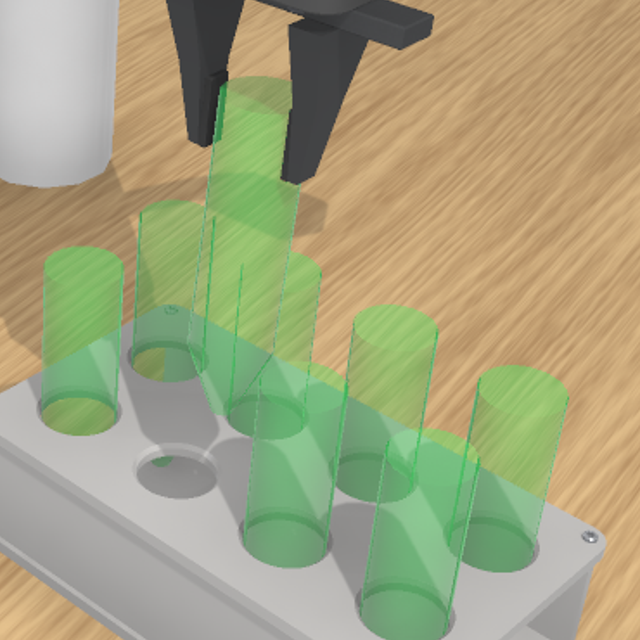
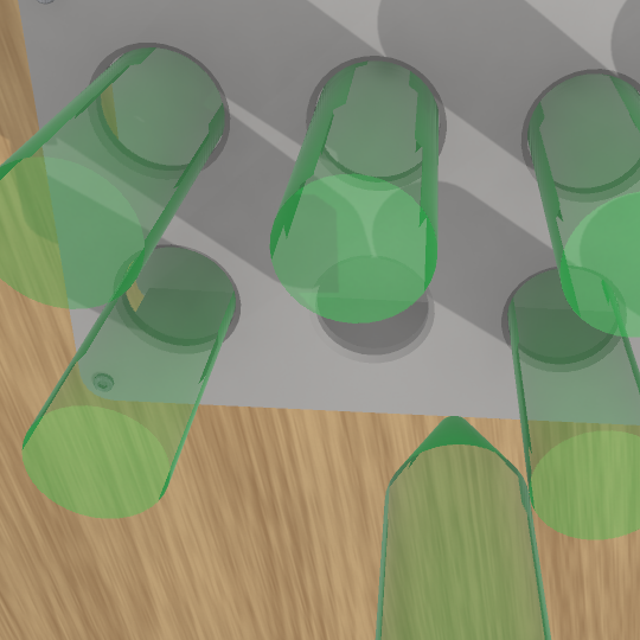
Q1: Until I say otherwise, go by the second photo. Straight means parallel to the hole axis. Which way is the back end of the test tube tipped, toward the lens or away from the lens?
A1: Toward the lens

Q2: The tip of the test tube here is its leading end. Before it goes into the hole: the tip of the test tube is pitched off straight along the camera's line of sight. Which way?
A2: Away from the lens

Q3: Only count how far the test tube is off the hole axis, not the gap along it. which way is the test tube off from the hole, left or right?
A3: right

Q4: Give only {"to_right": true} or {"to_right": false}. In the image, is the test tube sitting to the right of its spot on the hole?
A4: {"to_right": true}

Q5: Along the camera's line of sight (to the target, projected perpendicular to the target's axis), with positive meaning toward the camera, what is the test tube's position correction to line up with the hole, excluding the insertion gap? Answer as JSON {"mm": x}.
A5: {"mm": 4.2}
